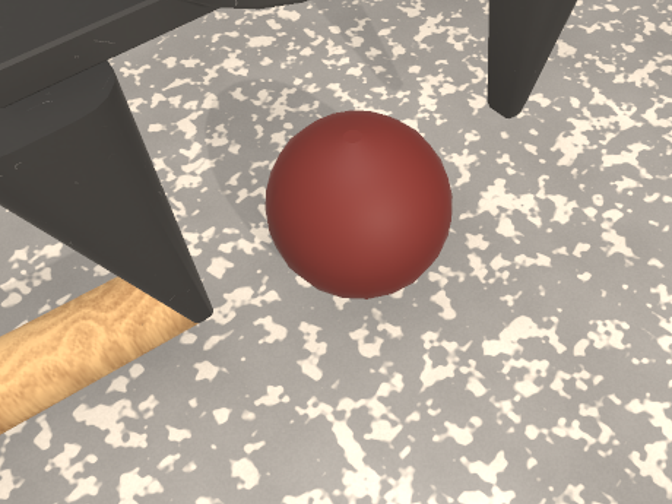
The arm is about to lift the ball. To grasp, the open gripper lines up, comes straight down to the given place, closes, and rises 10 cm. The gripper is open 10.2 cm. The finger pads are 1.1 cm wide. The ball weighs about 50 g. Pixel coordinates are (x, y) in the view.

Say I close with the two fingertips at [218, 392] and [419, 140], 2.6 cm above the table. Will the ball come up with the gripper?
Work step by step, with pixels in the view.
Way in: clear.
The fingers overlap it by 2.8 cm from their tips.
Width at the pads: 5.4 cm
Once gripped, the pads press on it head-on.
Weight: about 50 g
Center of mass: [360, 206], 0.1 cm horizontally from the middle of where it's gripped
The pads can hold that.
Answer: Yes
